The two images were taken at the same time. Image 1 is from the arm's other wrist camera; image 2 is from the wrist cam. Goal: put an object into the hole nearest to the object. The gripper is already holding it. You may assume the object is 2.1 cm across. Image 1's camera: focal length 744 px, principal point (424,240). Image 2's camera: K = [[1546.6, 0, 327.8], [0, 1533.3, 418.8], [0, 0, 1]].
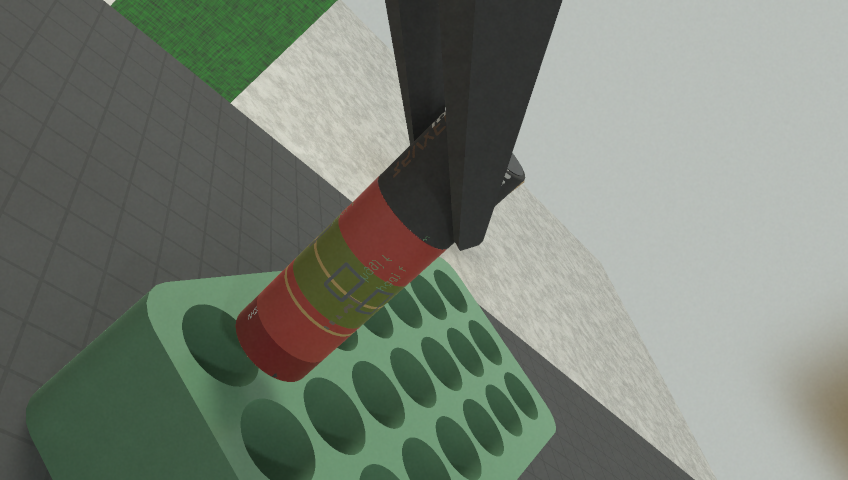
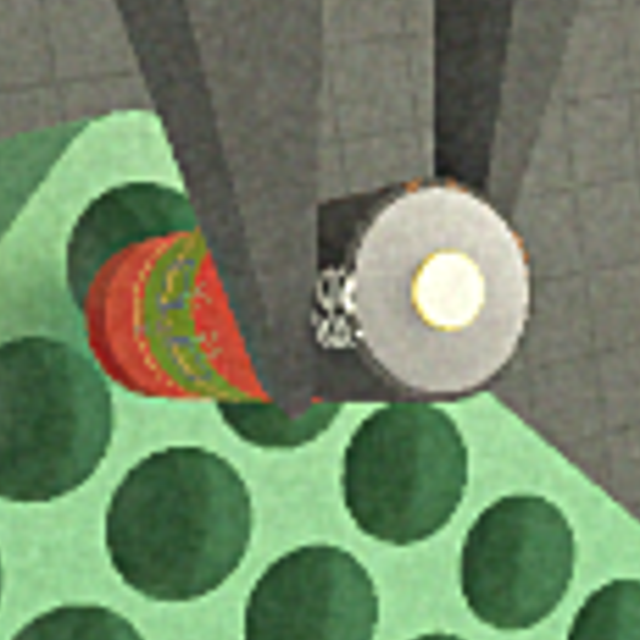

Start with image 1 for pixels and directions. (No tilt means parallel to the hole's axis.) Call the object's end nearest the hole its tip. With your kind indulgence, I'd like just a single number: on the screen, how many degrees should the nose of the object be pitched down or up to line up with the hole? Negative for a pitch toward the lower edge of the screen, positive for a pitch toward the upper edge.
+4°
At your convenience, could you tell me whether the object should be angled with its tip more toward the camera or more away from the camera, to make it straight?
Toward
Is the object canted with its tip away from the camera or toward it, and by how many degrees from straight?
Tip away from the camera, 2°
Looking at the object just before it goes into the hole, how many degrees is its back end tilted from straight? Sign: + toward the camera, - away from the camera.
+2°
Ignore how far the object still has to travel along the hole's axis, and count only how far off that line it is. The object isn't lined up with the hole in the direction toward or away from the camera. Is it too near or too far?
Too far
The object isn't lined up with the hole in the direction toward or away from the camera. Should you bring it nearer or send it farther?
Nearer
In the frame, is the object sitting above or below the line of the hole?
Below
